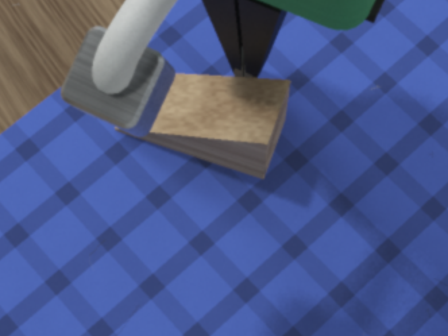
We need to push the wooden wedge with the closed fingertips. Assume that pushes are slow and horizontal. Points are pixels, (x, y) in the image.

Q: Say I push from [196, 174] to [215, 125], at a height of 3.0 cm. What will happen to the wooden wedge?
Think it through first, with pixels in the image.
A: In the image, it goes mostly up.
The center of mass is at [221, 120]. Projected to the push's height, it's at [221, 108].
The push's line passes through the center of mass.
Pushing up, through the center of mass, slides it with almost no turn.
Answer: It slides along with almost no turn.
